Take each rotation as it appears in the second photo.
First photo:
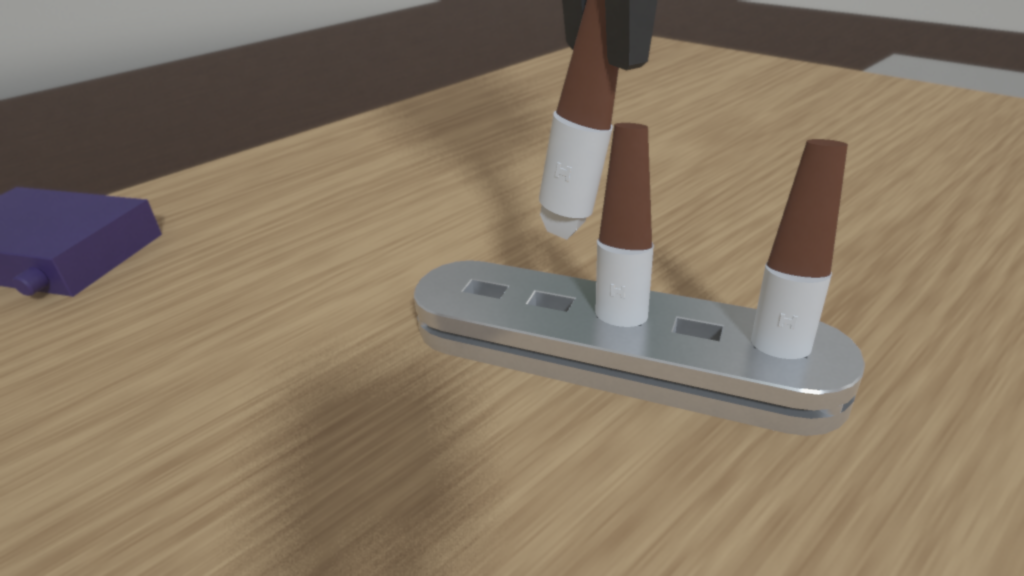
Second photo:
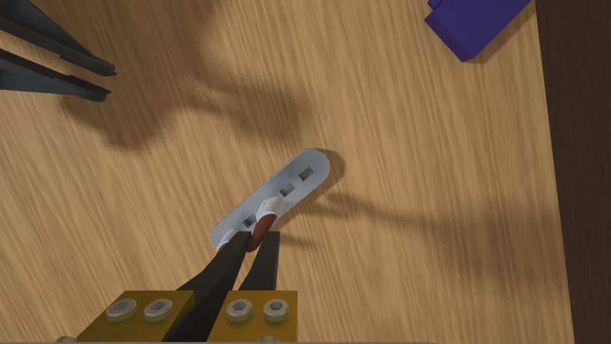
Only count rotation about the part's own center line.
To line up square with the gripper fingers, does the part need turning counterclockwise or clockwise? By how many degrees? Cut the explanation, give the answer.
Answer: Clockwise, 32 degrees
